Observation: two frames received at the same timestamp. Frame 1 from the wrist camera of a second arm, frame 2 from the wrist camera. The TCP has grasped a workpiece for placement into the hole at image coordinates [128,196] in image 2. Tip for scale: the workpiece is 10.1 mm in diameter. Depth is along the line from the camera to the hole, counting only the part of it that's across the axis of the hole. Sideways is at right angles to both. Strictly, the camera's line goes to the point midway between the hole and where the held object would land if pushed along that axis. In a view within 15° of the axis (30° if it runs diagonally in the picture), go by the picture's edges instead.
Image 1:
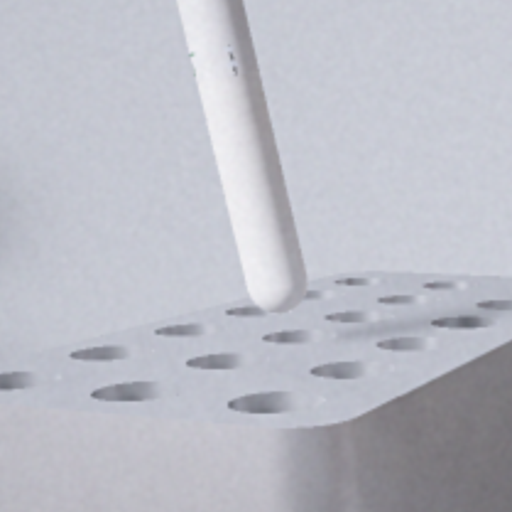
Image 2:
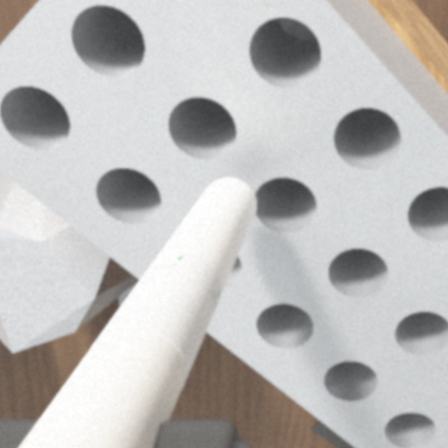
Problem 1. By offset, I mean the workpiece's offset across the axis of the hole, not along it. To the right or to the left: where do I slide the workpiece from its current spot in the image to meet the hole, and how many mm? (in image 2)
To the left, 17.7 mm

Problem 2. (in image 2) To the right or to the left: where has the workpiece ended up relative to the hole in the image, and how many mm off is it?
To the right, 17.7 mm

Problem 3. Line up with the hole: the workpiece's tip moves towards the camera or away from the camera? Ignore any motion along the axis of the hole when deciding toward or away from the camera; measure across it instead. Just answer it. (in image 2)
away

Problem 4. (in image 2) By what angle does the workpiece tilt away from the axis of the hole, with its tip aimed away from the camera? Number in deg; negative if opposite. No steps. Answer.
10

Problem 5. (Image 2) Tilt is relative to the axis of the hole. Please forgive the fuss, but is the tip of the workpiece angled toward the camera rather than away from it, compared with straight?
No
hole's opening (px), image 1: (352, 369)
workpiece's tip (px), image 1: (284, 311)
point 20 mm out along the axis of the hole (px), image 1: (349, 241)
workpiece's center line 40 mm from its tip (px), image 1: (228, 76)
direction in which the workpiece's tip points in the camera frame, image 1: [0.18, 0.96, 0.21]
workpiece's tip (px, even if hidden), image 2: (233, 197)
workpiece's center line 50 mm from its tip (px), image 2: (162, 323)
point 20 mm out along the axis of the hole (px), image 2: (90, 249)
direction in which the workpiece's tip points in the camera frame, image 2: [-0.04, -0.30, 0.95]
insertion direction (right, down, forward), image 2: [0.00, -0.47, 0.88]
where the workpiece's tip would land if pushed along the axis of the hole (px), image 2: (239, 182)
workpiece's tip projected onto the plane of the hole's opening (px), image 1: (285, 347)
